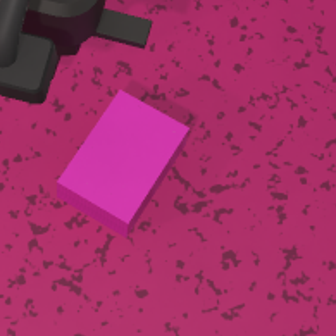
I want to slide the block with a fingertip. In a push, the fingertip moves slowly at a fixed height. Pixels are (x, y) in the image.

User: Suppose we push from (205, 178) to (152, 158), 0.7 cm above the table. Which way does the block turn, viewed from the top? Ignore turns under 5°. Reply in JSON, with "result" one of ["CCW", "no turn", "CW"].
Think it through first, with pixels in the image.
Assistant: In the image, it goes mostly left.
The center of mass is at (123, 162). Projected to the push's height, it's at (122, 166).
The push's line passes above the center of mass.
Pushing left, above the center of mass, turns it counterclockwise.
Answer: {"result": "CCW"}
